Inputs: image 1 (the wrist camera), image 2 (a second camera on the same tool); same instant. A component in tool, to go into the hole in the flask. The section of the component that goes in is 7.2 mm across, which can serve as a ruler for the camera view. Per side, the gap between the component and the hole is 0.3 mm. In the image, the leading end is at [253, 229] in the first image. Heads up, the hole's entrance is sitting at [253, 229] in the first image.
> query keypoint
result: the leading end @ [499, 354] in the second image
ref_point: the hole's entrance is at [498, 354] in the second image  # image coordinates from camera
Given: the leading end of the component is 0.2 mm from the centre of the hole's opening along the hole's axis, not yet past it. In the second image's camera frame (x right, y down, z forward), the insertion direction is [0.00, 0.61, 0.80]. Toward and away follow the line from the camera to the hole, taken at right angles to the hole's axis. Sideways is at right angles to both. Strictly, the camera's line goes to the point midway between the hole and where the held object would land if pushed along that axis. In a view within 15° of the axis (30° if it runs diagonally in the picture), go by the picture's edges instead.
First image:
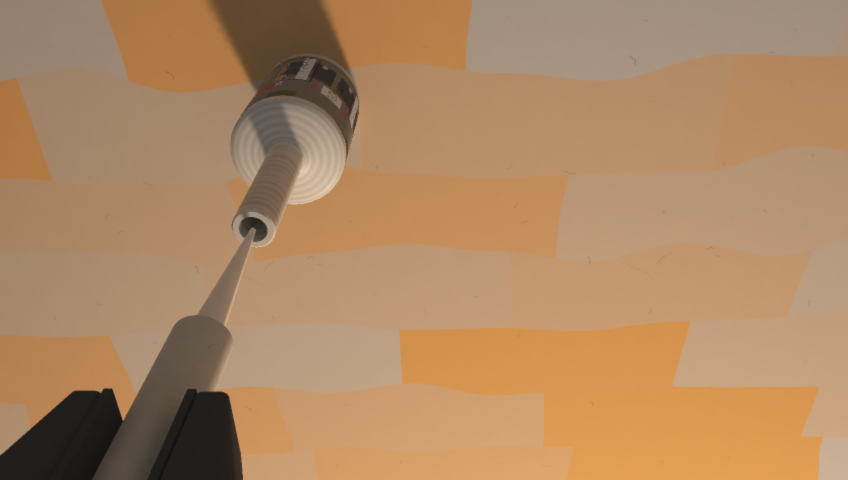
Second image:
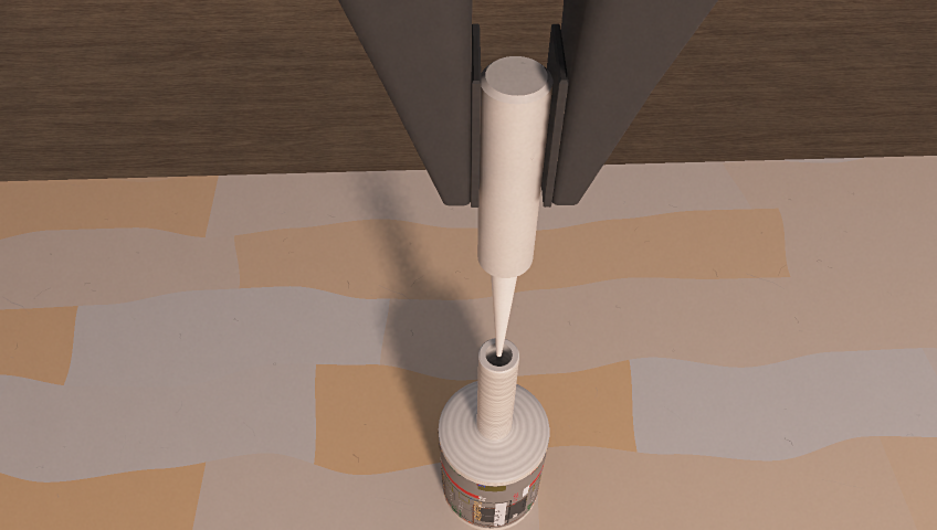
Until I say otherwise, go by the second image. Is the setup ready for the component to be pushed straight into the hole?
Yes. It's lined up and straight, so slide it straight in.
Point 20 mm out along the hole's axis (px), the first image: [234, 271]
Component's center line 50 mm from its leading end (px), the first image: [195, 354]
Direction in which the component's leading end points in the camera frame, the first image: [0.02, -0.52, 0.85]
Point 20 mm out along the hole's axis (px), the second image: [501, 315]
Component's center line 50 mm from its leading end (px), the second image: [506, 243]
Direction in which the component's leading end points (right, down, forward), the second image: [0.00, 0.60, 0.80]
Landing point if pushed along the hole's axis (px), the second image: [499, 354]
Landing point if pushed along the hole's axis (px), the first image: [253, 229]
